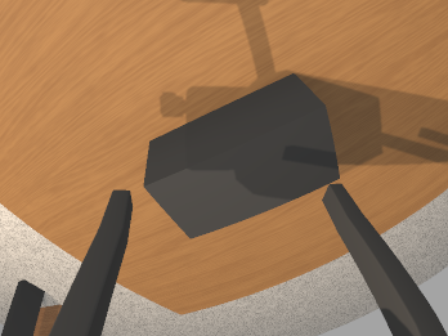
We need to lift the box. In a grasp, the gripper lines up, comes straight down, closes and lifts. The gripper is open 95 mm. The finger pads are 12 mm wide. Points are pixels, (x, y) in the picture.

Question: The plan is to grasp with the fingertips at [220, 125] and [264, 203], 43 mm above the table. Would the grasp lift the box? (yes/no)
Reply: yes
